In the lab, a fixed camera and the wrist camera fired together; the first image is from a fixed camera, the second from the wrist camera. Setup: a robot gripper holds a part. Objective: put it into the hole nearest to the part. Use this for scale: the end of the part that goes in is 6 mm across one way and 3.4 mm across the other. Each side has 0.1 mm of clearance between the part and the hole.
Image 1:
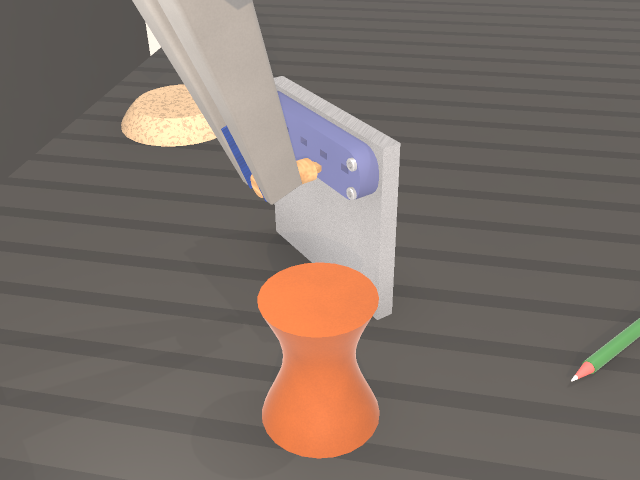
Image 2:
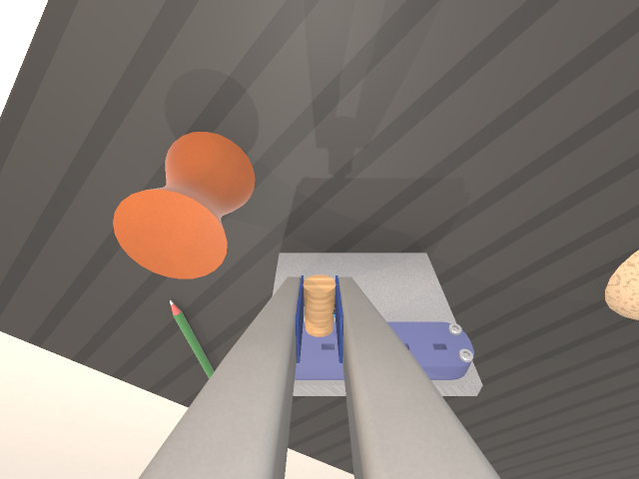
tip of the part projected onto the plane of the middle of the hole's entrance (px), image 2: (319, 341)
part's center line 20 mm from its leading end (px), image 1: (283, 177)
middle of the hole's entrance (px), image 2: (328, 346)
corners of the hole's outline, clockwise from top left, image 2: (321, 343), (334, 343), (334, 350), (321, 350)
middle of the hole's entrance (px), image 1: (323, 154)
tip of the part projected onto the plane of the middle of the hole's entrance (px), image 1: (328, 163)
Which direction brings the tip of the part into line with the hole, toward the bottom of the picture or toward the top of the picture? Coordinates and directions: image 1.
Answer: up
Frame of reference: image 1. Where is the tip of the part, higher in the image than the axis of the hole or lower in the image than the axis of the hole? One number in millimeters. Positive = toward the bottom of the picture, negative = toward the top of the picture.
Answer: 5
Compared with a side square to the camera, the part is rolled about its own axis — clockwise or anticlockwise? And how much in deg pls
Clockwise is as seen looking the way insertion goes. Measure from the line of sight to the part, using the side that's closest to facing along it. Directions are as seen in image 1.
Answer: Can't tell exactly from this view: somewhere between 60° clockwise and 22° clockwise. I'd look again from closer, or from another side.
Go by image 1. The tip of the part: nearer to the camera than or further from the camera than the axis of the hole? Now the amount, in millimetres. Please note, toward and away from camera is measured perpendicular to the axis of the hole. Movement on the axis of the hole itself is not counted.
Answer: 2 mm nearer
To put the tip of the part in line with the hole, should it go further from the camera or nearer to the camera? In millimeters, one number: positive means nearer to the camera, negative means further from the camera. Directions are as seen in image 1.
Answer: -2
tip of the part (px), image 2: (319, 334)
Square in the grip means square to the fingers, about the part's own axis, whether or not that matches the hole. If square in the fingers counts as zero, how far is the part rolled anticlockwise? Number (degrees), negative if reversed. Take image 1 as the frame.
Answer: 0
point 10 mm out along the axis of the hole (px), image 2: (328, 333)
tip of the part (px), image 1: (318, 166)
